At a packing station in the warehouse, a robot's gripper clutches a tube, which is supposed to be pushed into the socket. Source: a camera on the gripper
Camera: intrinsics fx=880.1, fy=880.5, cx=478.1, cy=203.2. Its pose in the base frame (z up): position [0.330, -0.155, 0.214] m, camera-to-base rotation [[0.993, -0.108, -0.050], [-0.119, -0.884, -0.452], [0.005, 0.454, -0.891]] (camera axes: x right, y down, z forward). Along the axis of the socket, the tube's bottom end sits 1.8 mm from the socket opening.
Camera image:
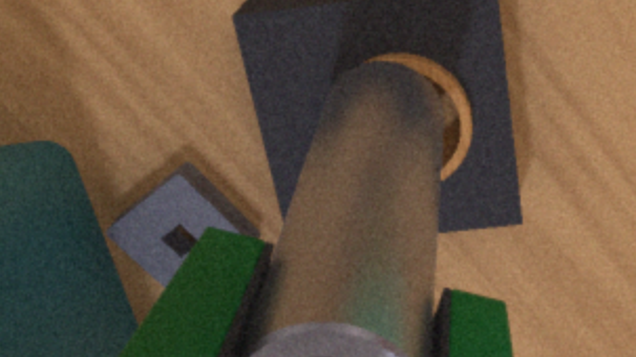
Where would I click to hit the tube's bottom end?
(384, 117)
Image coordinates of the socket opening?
(400, 128)
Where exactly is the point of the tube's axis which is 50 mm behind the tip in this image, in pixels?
(362, 232)
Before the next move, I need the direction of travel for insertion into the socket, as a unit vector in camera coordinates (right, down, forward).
[0.00, -0.45, 0.89]
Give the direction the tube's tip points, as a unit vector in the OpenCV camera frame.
[-0.01, -0.50, 0.86]
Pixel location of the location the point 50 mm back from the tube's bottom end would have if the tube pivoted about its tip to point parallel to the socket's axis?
(359, 219)
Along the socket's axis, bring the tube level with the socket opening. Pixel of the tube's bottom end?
(385, 114)
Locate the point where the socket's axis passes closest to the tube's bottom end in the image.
(399, 131)
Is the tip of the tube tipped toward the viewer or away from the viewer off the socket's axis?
Toward
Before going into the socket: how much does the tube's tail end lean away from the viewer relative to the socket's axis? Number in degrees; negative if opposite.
+3
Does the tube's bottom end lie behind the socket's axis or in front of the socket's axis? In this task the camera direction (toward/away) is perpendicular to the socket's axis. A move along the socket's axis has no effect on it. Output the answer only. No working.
In front
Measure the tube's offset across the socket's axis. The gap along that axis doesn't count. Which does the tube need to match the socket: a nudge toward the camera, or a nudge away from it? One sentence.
It needs a nudge away from the camera.
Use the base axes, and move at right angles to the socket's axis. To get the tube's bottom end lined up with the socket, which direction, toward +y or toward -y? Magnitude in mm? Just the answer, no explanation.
-y, 3.9 mm
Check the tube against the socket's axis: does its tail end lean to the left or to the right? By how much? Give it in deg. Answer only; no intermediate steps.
Right, 1°
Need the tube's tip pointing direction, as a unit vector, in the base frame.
[0.00, 0.06, -1.00]
